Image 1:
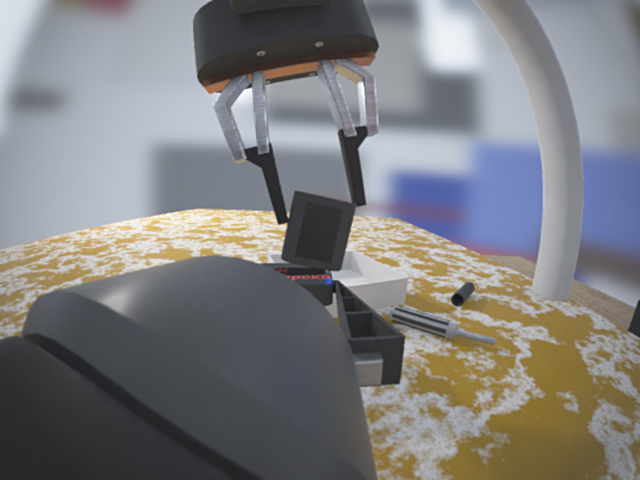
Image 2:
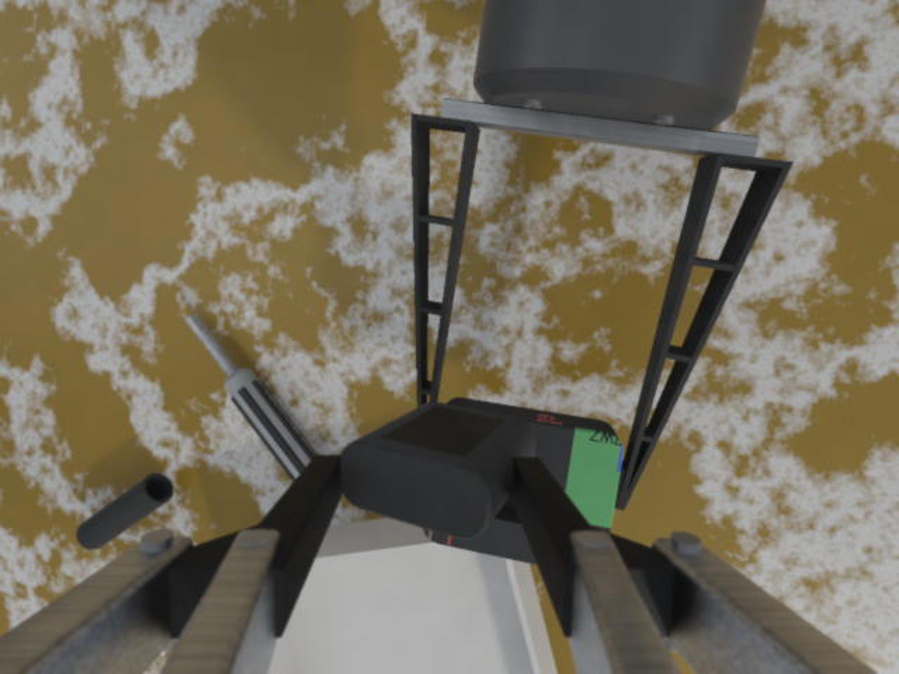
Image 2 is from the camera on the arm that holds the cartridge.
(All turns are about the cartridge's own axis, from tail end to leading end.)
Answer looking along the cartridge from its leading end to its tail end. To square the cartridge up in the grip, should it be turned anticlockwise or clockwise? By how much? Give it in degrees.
3.5° clockwise
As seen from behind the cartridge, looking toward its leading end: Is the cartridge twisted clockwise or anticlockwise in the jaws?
clockwise
